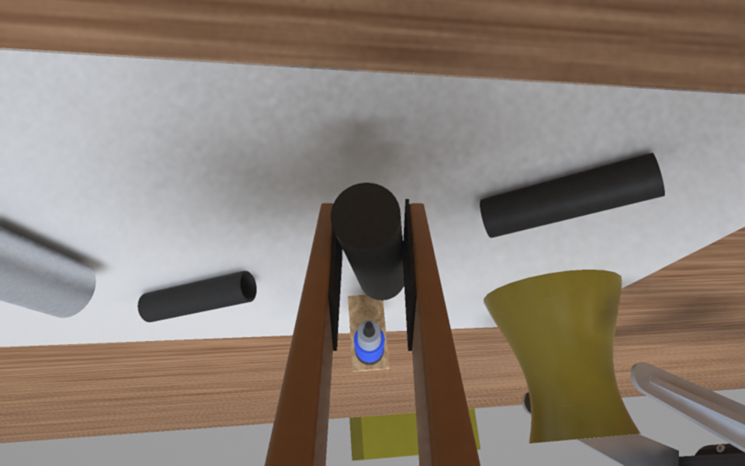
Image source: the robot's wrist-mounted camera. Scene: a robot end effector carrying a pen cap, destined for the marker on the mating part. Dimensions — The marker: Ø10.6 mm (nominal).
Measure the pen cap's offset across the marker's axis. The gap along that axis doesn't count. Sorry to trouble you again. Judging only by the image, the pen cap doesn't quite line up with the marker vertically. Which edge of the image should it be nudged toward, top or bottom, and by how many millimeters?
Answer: Top, 1 mm
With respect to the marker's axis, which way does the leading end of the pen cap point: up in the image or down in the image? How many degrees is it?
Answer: 5 degrees up
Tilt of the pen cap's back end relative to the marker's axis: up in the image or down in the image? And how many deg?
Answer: 5 degrees down
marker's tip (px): [368, 325]
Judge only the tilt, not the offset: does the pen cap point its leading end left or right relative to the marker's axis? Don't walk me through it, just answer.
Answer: right
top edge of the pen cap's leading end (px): [381, 254]
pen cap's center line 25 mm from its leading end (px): [376, 254]
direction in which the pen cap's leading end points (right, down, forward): [0.08, 0.31, 0.95]
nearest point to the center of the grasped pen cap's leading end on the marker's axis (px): [367, 273]
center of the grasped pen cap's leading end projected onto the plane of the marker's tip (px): [379, 327]
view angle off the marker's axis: 13 degrees
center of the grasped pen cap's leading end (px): [382, 277]
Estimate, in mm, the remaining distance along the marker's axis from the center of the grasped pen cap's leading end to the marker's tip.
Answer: Can't tell exactly when looking along the axis: probably 50 to 73 mm. A look from the side would settle it.
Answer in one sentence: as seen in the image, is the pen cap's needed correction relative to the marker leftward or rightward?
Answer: Its needed correction is leftward.
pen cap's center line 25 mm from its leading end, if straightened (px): [384, 245]
